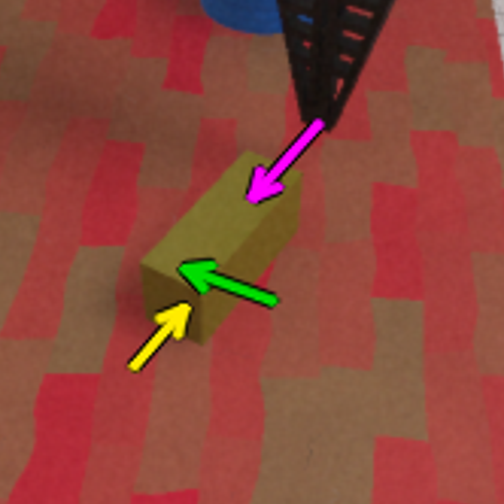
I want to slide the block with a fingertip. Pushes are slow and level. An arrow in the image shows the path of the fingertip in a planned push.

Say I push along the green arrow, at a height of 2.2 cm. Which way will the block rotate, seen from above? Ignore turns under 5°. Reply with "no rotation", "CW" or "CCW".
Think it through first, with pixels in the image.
The push goes from (272, 300) to (185, 268).
In the image, it goes mostly left.
The center of mass is at (225, 245). Projected to the push's height, it's at (225, 227).
The push's line passes below the center of mass.
Pushing left, below the center of mass, turns it clockwise.
Answer: CW
